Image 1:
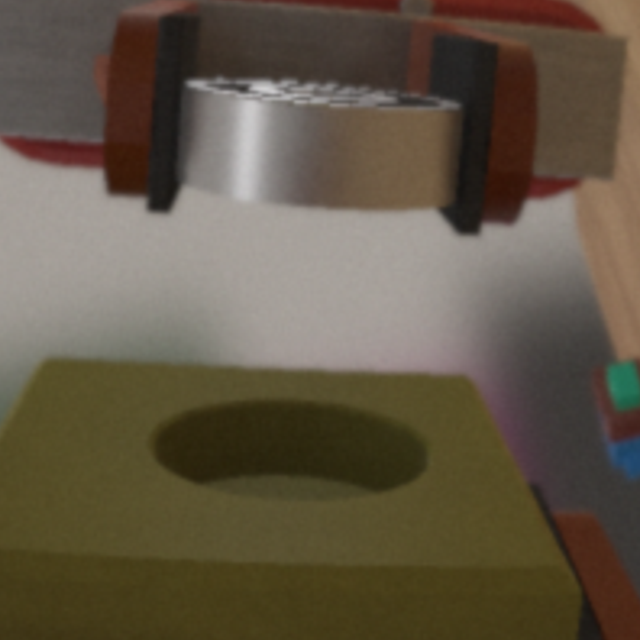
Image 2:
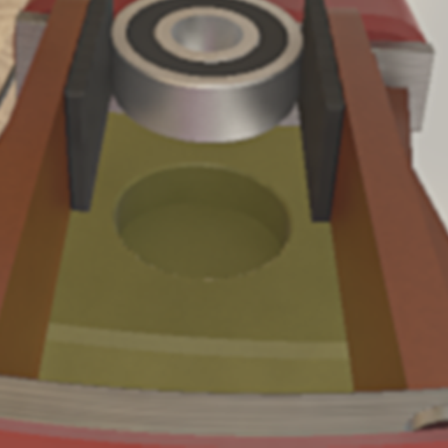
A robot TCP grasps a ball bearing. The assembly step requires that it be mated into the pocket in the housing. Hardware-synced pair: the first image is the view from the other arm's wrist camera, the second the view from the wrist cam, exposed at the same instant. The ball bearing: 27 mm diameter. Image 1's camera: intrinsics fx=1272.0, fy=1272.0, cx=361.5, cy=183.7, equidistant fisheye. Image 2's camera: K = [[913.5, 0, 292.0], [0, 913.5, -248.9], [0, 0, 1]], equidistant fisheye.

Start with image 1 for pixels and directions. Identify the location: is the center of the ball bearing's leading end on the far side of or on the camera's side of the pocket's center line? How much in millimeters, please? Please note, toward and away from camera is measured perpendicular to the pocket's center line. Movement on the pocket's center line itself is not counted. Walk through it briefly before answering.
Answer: Image 1: leading end at [315, 186], pocket at [291, 444]
Image 2: leading end at [205, 85], pocket at [202, 216]
Let g be the gap along the axis, d the offset away from image 1's camera, and s the offset to the right in image 1
s ≈ 1.2 mm
In image 1 it looks 24.8 mm out along the axis: 0.94 g + 0.35 d = 24.8
In image 2 it looks 19.2 mm out along the axis: 0.75 g - 0.66 d + 0.01 s = 19.2
Solving: g = 26.1 mm, d = 0.6 mm
=> 0.6 mm to the far side

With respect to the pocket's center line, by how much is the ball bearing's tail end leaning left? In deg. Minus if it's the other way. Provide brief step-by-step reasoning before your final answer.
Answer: Leading end at [315, 186]
10 mm back along its center line: [324, 83]
If it were straight, that would be at [320, 83]
The difference has a component of 3.3 px right
At about 10.47 px/mm, that's 3.3 / 10.47 = 0.3 mm
Its tail end leans asin(0.3 / 10) = 2° that way, so its leading end points left
=> -2

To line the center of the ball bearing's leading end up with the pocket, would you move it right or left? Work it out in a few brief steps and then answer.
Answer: Leading end at [315, 186], pocket at [291, 444]
Gap along the axis ≈ 26.2 mm
Pushed straight in, it lands at [303, 442]
Its miss has a component of 11.8 px right
Scale that way ≈ 9.93 px/mm
Offset = 11.8 / 9.93 = 1.2 mm
=> left
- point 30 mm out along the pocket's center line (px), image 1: [305, 148]
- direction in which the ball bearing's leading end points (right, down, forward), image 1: [-0.09, 0.99, 0.13]
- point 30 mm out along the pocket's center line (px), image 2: [215, 62]
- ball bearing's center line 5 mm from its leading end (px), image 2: [206, 56]
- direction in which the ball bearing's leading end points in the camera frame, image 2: [-0.07, 0.97, 0.22]
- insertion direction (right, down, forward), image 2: [-0.11, 0.97, 0.21]
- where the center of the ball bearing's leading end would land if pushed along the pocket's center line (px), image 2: [195, 218]
